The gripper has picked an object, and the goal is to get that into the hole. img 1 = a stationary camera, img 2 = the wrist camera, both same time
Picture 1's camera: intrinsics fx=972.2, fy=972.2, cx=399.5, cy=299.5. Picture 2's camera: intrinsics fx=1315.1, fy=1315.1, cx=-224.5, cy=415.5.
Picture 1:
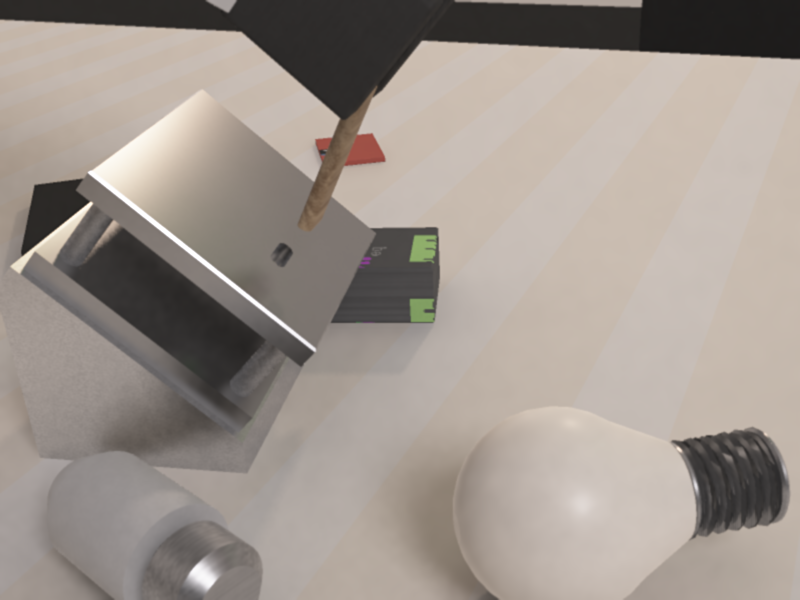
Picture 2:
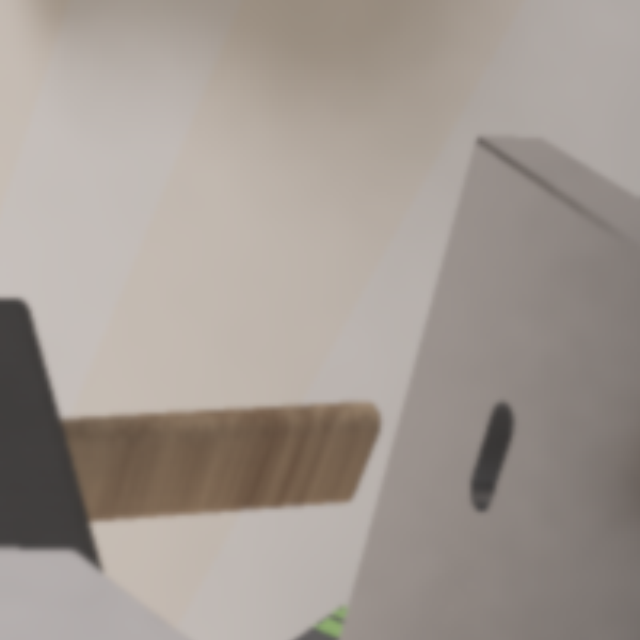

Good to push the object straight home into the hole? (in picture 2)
No. Swing the object's tail end 5° up in the image and 15° farther from the camera, pivoting on its leading end. Roll it 5° counterclockwise, as seen from its tail end. Then push it straight in.
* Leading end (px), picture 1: (309, 221)
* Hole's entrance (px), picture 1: (281, 254)
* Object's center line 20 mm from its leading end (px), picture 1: (343, 138)
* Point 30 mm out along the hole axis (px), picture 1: (368, 154)
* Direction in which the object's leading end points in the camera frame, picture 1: [-0.38, 0.76, 0.53]
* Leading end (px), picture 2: (355, 452)
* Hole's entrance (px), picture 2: (491, 457)
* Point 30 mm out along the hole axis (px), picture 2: (97, 443)
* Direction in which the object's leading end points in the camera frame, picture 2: [0.97, -0.05, 0.24]
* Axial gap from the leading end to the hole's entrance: 0.0104 m
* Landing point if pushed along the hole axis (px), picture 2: (492, 457)
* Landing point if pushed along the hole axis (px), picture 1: (281, 254)
